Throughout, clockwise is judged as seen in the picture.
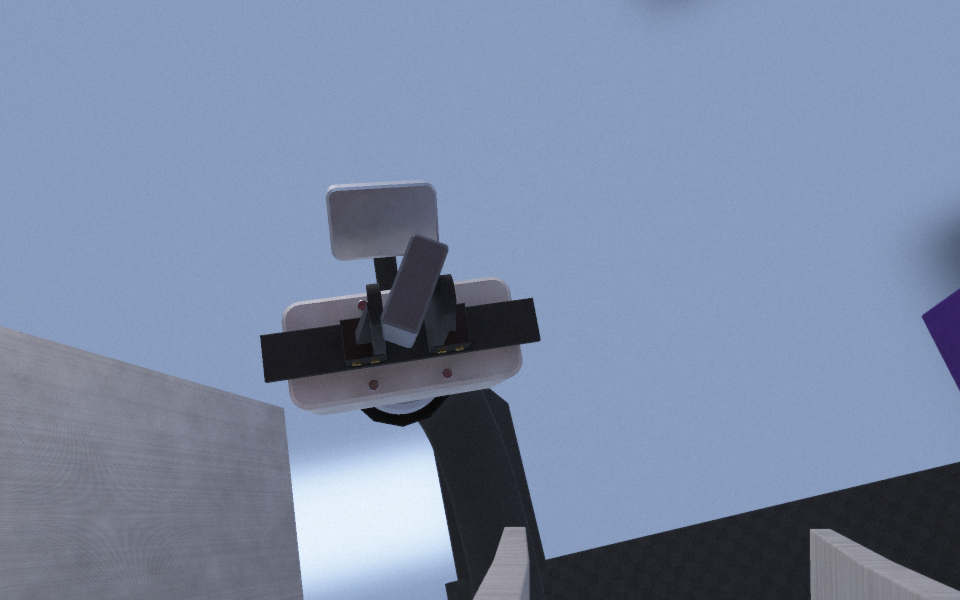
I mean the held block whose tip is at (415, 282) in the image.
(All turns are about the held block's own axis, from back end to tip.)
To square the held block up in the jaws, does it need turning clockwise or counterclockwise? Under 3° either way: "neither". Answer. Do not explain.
counterclockwise
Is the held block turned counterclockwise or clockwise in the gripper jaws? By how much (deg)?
28° clockwise
